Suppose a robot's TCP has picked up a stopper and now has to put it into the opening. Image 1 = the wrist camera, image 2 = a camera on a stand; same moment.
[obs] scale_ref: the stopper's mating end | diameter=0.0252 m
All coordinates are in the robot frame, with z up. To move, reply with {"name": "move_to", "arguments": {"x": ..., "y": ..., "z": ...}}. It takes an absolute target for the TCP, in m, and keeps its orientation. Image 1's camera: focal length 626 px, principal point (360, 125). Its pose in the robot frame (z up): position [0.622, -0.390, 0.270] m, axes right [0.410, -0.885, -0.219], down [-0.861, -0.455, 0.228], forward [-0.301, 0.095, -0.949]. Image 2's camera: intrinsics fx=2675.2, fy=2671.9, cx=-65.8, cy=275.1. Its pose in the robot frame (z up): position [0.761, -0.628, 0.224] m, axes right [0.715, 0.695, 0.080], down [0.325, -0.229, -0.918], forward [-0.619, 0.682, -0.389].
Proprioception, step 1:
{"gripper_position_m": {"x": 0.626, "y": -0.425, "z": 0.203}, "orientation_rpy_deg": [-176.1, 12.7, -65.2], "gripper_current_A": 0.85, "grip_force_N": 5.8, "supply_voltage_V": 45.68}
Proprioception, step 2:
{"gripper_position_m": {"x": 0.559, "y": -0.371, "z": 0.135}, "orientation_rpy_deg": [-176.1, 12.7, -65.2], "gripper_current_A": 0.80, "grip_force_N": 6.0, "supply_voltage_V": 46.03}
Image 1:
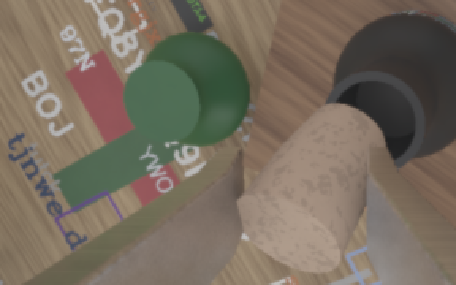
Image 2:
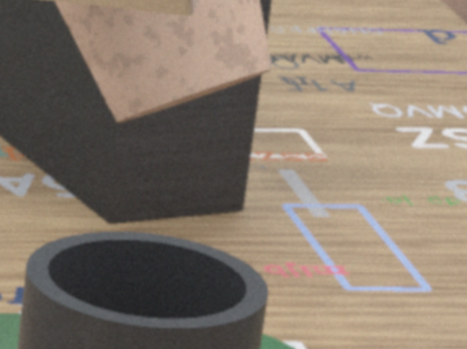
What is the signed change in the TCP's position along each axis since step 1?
{"x": -0.067, "y": 0.054, "z": -0.068}
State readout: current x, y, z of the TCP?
{"x": 0.559, "y": -0.371, "z": 0.135}
